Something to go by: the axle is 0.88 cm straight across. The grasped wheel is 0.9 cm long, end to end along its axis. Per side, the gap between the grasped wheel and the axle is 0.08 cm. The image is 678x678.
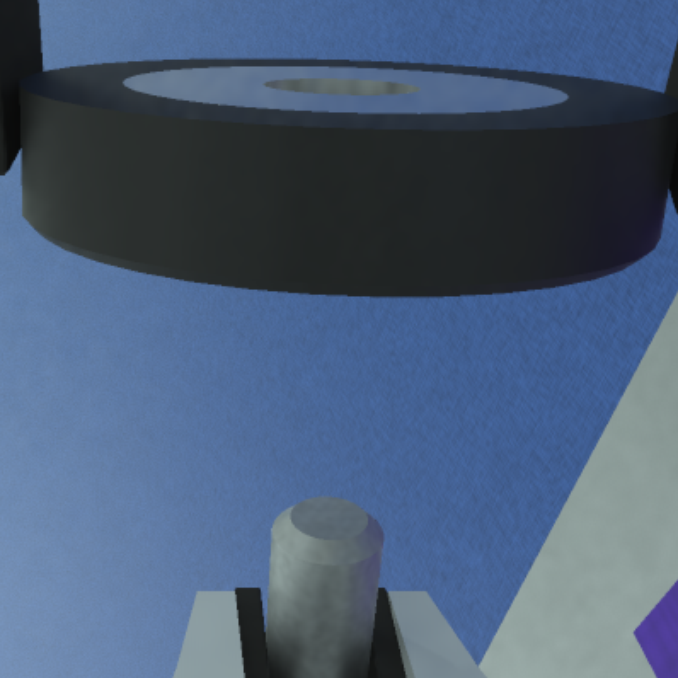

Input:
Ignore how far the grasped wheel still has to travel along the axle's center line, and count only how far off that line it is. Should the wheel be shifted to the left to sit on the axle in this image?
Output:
No
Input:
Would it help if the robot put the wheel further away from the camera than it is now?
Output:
No
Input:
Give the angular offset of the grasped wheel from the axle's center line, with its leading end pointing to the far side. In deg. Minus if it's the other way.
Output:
-10.4
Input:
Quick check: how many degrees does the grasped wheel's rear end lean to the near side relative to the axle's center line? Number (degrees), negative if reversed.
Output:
-10.4
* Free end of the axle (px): [329, 517]
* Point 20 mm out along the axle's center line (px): [350, 281]
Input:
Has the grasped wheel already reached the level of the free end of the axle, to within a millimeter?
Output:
No
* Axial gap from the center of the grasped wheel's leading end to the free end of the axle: 23.8 mm
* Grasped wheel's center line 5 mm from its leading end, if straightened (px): [337, 151]
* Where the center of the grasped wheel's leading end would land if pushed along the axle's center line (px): [309, 507]
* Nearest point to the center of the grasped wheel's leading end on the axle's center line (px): [354, 230]
